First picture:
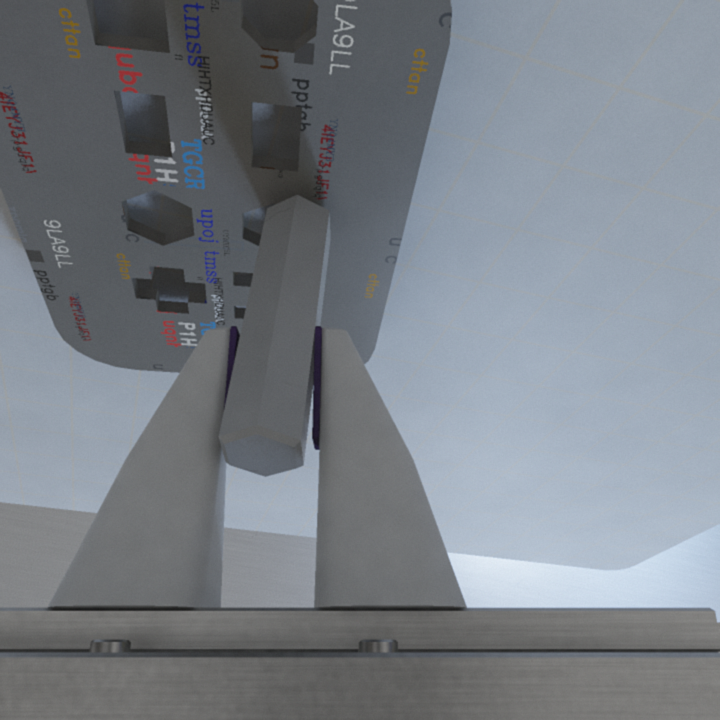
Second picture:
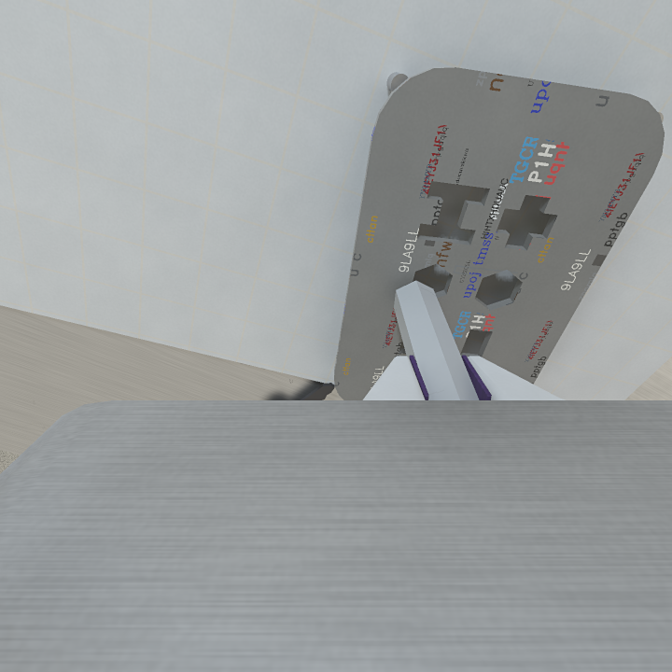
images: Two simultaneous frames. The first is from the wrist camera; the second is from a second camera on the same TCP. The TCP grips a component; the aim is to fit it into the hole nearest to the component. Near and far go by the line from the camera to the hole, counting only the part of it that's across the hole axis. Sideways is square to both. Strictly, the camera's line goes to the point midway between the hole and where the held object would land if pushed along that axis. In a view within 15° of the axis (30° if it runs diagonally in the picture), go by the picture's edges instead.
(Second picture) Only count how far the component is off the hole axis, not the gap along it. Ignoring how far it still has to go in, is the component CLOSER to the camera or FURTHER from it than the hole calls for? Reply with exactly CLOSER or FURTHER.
FURTHER

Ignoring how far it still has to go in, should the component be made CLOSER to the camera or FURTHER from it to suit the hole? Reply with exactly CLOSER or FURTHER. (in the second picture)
CLOSER

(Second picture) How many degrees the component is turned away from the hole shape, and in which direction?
7° counterclockwise

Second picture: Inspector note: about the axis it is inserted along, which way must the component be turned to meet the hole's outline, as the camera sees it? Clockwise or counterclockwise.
clockwise

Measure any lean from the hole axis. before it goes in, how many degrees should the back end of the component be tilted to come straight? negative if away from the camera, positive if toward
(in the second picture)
+6°

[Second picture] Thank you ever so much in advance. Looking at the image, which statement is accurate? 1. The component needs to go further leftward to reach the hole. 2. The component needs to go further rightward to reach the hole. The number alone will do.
2
